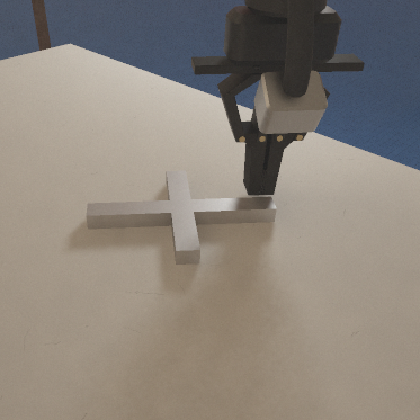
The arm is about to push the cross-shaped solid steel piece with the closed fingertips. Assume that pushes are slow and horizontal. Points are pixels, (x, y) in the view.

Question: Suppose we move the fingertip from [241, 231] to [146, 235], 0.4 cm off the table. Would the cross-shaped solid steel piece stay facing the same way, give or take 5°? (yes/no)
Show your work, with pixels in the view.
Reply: In the view, it goes mostly left.
The center of mass is at [181, 212].
The push's line passes below the center of mass.
Pushing left, below the center of mass, turns it clockwise.
Answer: no
